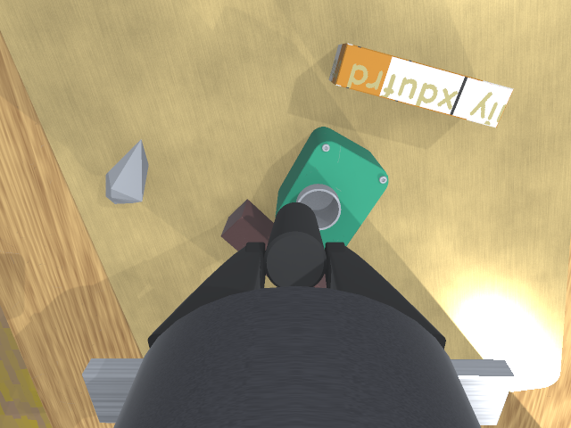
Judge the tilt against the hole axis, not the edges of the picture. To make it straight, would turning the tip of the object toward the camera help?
Yes

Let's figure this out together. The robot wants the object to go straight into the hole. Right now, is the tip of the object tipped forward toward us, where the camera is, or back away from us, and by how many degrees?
Back away from us, 13 degrees.

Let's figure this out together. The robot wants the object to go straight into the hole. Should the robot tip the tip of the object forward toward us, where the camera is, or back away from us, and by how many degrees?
Forward toward us, 13 degrees.

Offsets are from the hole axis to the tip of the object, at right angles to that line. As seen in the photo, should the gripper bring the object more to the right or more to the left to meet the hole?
It should bring it more to the right.
